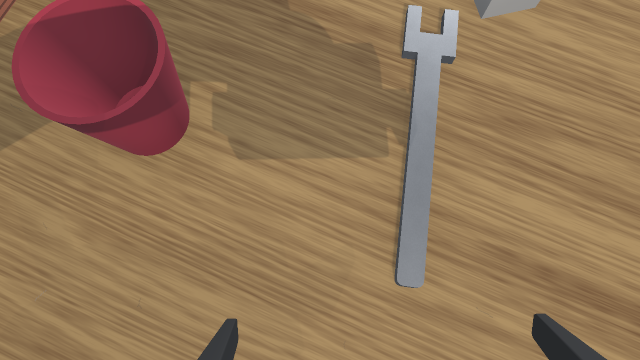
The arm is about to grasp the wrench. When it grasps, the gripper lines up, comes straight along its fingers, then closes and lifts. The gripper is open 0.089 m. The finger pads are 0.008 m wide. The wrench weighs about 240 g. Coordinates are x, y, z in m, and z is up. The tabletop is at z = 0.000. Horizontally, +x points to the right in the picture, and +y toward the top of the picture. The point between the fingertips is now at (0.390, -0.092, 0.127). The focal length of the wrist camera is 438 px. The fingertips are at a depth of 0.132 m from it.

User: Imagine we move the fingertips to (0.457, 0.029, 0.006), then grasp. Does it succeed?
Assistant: Yes.

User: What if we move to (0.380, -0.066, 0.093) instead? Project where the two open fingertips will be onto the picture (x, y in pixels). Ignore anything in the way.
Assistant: (232, 254) and (458, 251)

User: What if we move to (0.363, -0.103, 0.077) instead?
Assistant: (192, 351) and (412, 347)

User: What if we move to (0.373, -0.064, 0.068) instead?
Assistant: (227, 256) and (425, 253)

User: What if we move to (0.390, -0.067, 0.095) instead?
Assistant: (256, 257) and (486, 253)

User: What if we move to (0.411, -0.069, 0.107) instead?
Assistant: (310, 259) and (558, 255)

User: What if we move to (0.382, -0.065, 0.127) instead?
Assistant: (217, 242) and (496, 237)
